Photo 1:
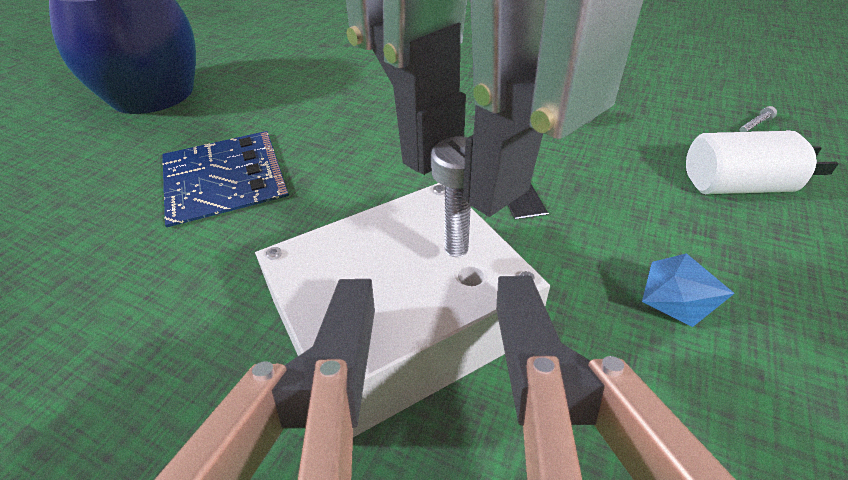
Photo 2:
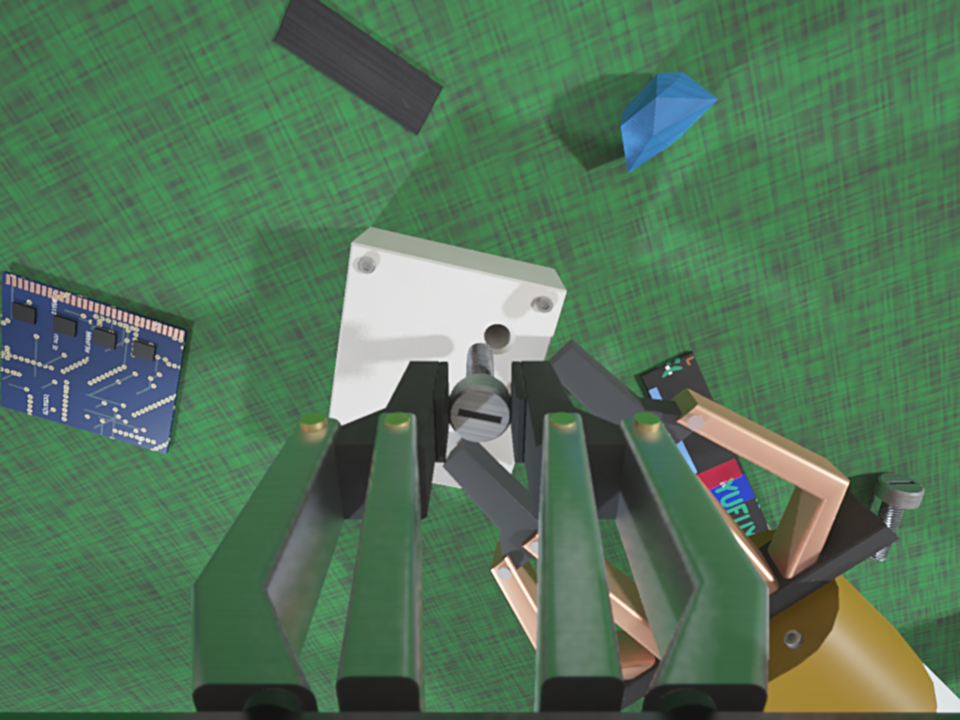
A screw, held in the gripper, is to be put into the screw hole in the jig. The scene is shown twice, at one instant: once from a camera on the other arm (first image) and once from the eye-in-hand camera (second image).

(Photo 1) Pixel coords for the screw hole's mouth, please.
(471, 273)

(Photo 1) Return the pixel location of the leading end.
(456, 249)

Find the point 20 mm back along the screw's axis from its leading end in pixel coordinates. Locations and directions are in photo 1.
(457, 201)

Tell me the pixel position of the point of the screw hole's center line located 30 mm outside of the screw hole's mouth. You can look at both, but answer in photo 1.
(475, 203)

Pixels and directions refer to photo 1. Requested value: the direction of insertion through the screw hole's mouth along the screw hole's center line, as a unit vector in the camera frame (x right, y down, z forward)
[0.02, 0.72, 0.69]

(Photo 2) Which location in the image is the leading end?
(479, 353)

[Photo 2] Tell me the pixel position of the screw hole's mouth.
(497, 337)

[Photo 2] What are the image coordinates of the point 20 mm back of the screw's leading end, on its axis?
(479, 382)

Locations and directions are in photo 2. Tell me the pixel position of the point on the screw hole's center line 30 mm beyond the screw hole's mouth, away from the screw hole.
(500, 378)

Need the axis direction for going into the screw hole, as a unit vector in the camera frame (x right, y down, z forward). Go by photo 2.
[0.00, -0.39, 0.92]

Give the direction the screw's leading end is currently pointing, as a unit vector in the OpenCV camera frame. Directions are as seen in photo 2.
[0.00, -0.39, 0.92]

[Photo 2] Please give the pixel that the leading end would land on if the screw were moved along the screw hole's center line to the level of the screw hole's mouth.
(479, 343)

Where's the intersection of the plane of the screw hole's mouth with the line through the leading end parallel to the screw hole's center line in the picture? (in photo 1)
(455, 267)

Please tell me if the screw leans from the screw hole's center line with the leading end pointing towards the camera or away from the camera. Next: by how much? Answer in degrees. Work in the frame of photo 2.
0.0°

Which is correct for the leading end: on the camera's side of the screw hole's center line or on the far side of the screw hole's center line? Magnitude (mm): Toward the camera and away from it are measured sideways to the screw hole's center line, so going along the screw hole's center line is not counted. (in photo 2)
1.5 mm to the far side

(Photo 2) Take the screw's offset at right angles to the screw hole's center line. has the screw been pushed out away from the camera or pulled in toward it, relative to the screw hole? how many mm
pushed out away from the camera, 1.5 mm

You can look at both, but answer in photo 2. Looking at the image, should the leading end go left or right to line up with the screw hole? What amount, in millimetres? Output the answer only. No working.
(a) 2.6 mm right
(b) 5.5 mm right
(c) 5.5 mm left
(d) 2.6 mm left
b

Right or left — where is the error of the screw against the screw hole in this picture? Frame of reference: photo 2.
Left
